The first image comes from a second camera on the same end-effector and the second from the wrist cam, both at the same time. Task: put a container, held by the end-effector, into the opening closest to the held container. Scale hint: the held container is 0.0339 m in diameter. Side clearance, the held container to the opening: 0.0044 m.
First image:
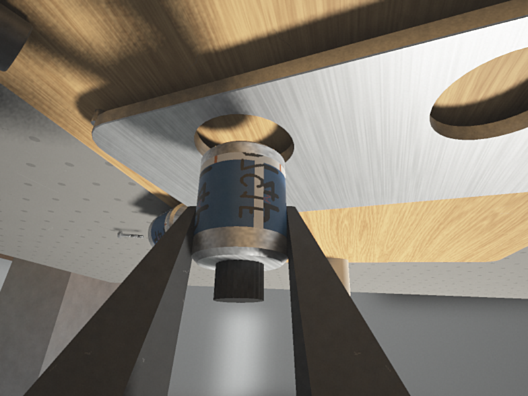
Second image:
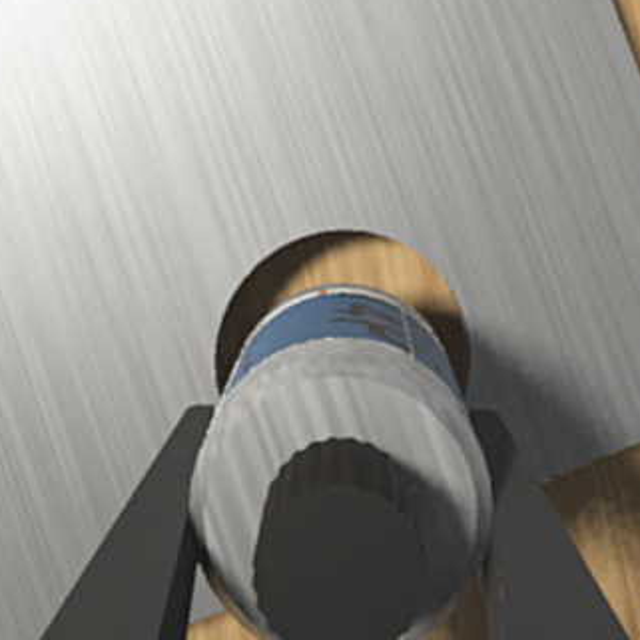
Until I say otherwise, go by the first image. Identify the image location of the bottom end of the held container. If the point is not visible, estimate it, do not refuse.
[243, 161]
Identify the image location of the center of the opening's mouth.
[244, 147]
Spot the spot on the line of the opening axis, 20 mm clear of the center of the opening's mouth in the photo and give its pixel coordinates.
[240, 189]
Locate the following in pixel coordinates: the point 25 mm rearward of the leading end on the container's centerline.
[241, 219]
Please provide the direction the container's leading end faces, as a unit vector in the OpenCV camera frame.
[0.00, -0.91, 0.41]
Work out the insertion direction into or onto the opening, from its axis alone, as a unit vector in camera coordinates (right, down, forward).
[0.05, -0.91, 0.41]
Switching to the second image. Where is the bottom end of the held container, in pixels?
[343, 389]
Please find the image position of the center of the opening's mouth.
[343, 358]
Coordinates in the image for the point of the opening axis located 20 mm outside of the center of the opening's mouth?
[349, 399]
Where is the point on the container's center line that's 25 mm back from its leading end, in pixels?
[341, 453]
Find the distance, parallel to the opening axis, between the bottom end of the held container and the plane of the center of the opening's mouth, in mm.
8.5 mm
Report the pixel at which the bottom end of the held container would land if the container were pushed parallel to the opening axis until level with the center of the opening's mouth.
[340, 372]
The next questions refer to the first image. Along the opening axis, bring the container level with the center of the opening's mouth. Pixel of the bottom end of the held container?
[245, 144]
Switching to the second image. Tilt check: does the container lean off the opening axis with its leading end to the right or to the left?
right
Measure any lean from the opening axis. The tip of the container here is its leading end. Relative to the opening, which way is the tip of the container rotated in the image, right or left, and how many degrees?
Right, 3 degrees
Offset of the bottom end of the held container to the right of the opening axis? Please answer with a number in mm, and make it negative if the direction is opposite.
-0.8
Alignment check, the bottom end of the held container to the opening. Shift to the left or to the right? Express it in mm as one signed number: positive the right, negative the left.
+0.8
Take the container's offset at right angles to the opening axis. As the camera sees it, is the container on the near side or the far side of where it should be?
the far side
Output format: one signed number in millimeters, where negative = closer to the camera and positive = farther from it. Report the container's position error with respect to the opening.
2.1
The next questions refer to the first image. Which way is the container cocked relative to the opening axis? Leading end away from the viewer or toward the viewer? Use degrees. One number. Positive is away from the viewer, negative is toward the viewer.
0
